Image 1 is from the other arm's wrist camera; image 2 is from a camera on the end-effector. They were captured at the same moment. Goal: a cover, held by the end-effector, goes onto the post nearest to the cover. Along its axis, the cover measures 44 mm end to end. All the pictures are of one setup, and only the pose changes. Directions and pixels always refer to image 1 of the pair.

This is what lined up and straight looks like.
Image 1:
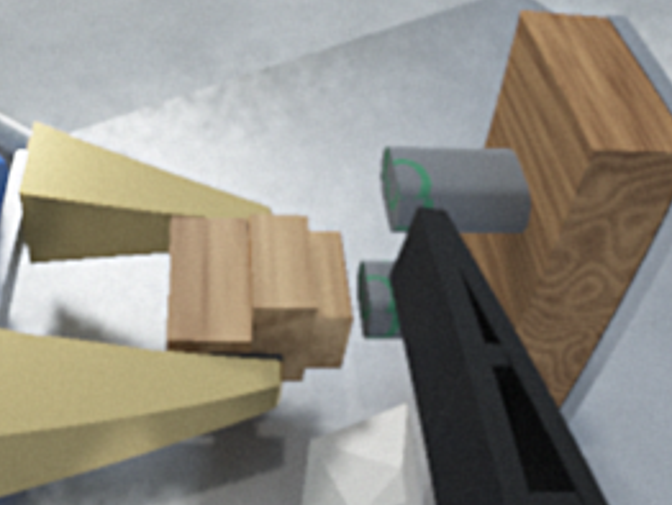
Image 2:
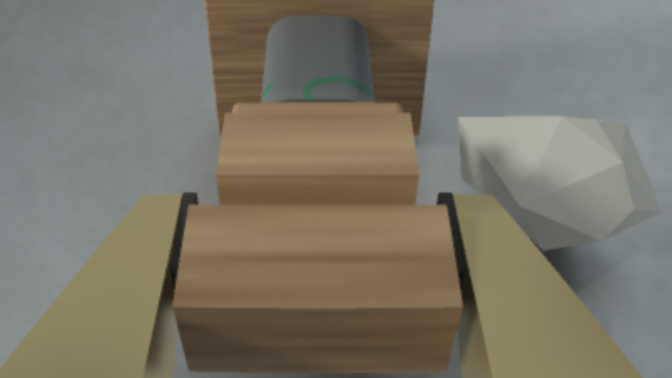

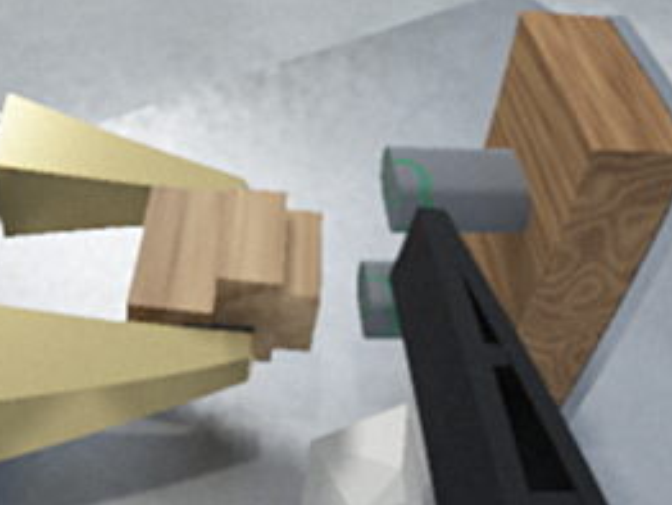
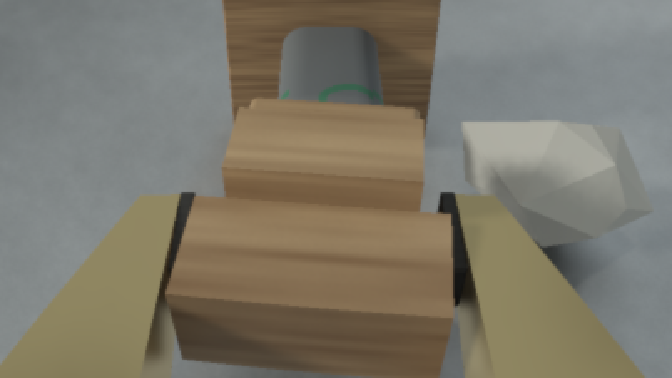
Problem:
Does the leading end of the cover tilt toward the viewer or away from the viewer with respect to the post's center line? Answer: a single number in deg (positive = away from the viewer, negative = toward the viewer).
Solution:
-4
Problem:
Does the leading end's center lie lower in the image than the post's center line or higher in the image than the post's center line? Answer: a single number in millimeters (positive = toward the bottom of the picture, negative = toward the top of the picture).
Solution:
-4.4
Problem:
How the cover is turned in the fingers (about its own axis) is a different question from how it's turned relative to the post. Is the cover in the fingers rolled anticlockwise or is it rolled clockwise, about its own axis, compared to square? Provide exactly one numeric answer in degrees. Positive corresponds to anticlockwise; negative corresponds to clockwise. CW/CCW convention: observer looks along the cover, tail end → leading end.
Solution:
0
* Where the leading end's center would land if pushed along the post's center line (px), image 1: (368, 281)
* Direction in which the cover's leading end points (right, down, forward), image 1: [0.99, 0.09, -0.13]

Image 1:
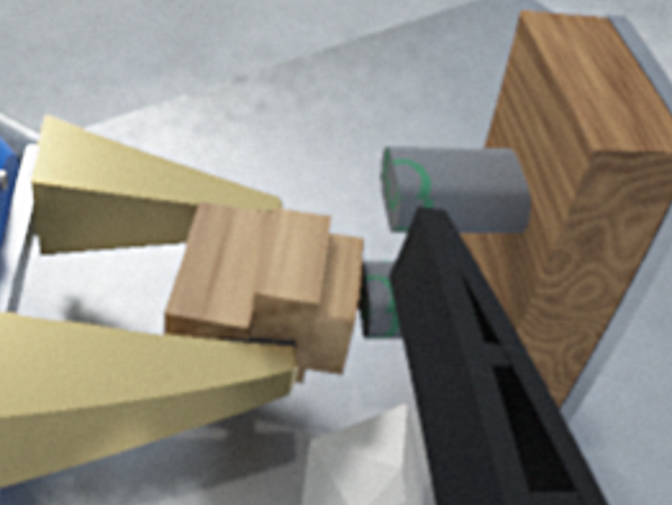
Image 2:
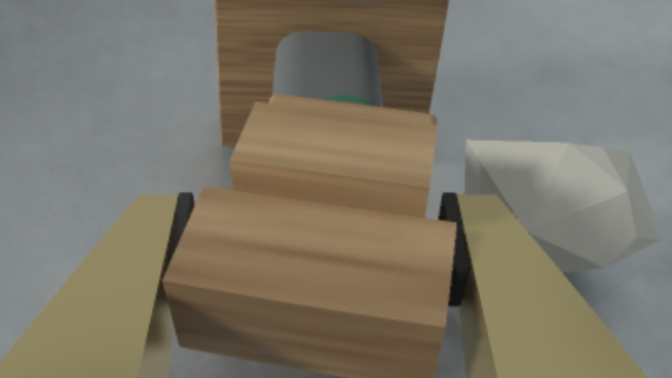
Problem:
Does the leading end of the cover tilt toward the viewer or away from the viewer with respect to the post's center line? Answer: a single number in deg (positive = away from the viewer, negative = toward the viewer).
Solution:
-8
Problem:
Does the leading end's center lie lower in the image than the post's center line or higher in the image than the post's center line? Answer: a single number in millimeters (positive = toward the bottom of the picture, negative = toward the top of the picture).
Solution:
1.6
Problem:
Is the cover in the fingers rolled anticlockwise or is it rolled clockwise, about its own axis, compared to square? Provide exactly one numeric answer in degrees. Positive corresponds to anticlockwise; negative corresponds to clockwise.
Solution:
0
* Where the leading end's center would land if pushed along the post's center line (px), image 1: (366, 305)
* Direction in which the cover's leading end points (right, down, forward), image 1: [0.97, 0.15, -0.21]
